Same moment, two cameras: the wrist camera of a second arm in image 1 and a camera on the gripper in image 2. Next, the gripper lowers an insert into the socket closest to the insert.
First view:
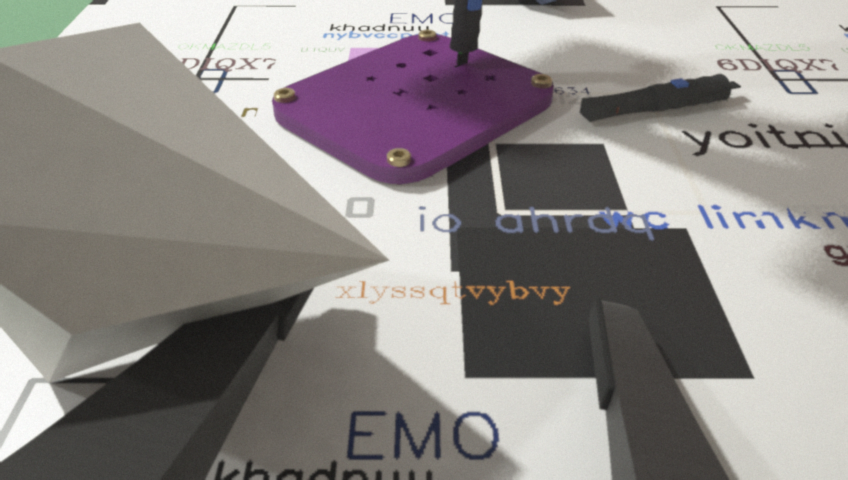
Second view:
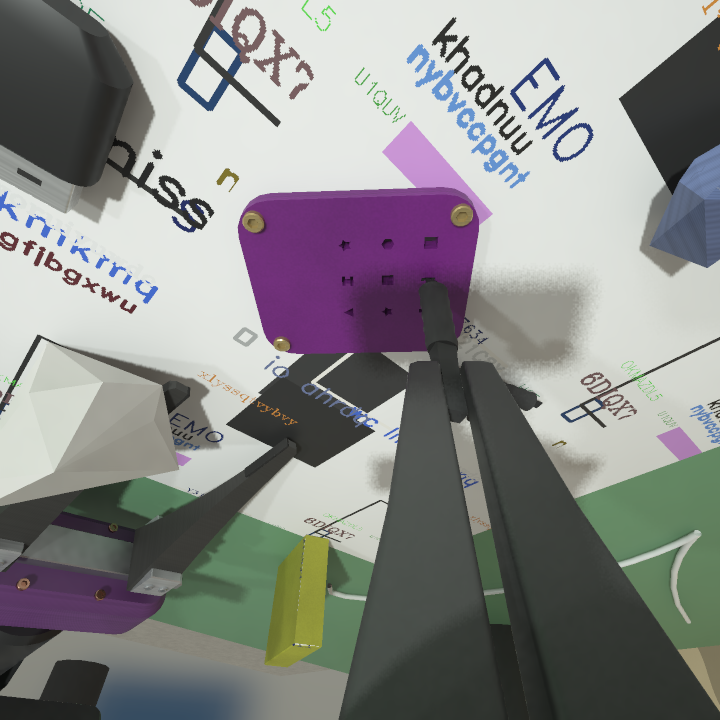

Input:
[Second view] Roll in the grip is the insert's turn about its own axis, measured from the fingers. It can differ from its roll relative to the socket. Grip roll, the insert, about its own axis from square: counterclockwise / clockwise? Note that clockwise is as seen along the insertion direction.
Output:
clockwise
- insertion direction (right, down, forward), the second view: [0.01, -0.70, 0.71]
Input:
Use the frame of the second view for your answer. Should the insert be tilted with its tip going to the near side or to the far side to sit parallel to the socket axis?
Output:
far side
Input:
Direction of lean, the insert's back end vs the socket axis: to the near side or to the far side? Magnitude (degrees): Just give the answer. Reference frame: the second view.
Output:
far side, 5°
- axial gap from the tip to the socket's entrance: 0.2 mm
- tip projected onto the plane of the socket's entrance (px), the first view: [462, 64]
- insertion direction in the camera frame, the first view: [0.00, 0.78, 0.63]
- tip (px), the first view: [462, 63]
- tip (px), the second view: [431, 280]
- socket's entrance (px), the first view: [459, 65]
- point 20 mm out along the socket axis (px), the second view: [435, 321]
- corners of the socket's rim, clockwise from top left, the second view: [421, 277], [434, 277], [434, 280], [421, 280]
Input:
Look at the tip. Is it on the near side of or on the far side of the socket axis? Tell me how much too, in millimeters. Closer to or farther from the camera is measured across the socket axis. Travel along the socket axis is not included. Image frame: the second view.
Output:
far side, 0.4 mm
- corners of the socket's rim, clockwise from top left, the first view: [453, 66], [462, 62], [465, 63], [456, 67]
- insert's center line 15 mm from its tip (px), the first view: [467, 15]
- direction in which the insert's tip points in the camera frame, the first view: [-0.06, 0.74, 0.66]
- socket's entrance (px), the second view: [428, 279]
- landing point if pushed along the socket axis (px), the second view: [431, 279]
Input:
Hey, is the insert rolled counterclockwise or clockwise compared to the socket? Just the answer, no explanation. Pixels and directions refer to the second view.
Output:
clockwise
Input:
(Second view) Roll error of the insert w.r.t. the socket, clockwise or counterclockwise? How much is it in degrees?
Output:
clockwise, 21°
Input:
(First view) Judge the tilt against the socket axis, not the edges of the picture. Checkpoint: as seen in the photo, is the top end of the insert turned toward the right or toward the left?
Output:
right
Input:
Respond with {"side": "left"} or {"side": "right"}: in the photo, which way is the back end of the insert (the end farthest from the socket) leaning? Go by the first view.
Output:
{"side": "right"}
